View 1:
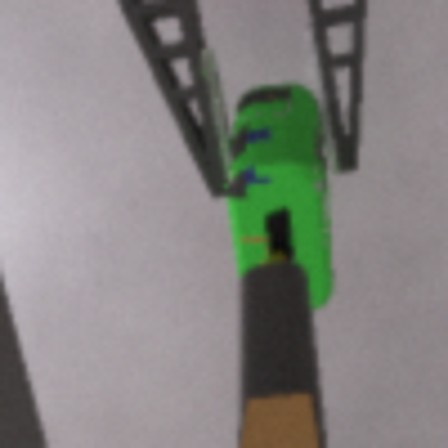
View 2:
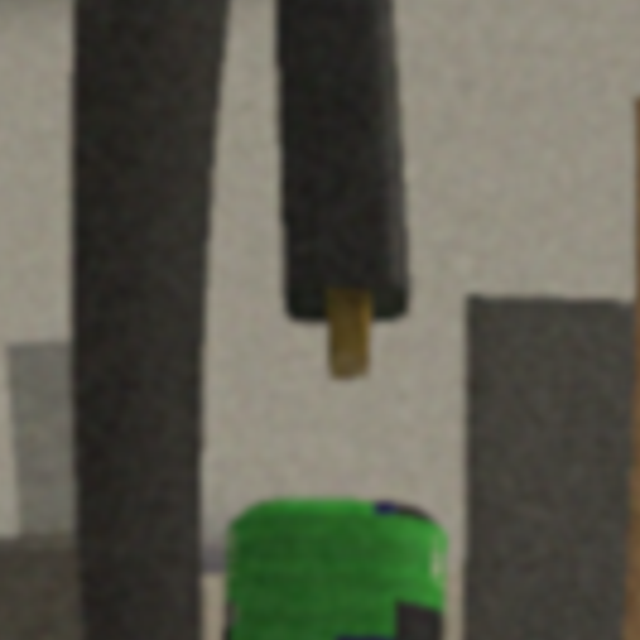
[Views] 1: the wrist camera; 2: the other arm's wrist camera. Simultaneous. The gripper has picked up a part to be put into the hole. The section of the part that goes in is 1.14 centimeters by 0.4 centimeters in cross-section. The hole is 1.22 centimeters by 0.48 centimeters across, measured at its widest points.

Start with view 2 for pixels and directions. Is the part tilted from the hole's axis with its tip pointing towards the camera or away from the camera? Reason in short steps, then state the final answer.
Tip at (349, 367)
30 mm back along its center line: (338, 96)
If it were straight, that would be at (354, 113)
The difference has a component of 18.7 px towards the camera
At about 5.12 px/mm, that's 18.7 / 5.12 = 3.7 mm
Its back end leans asin(3.7 / 30) = 7° that way, so its tip points away from the camera
Answer: away
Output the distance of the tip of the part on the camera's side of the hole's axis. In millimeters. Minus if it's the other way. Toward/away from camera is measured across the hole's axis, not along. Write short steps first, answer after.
View 2: tip at (349, 367), hole at (340, 535)
View 1: tip at (275, 280), hole at (279, 235)
Let g be the gap along the axis, d the offset away from view 2's camera, and s the offset to the right in view 2
s ≈ 0.3 mm
In view 2 it looks 16.6 mm out along the axis: 0.97 g - 0.24 d = 16.6
In view 1 it looks 8.3 mm out along the axis: 0.52 g + 0.84 d + 0.14 s = 8.3
Solving: g = 16.9 mm, d = -0.7 mm
Answer: 0.7
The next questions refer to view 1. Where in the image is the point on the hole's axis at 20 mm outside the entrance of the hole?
(278, 292)
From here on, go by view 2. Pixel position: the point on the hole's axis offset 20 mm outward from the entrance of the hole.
(346, 341)
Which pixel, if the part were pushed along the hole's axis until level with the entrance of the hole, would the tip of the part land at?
(344, 533)
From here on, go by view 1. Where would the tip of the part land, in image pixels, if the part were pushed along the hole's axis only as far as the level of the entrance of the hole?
(277, 232)
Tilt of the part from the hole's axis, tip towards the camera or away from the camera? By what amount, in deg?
7 degrees away
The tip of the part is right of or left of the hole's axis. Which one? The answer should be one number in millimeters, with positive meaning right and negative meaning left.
-0.4
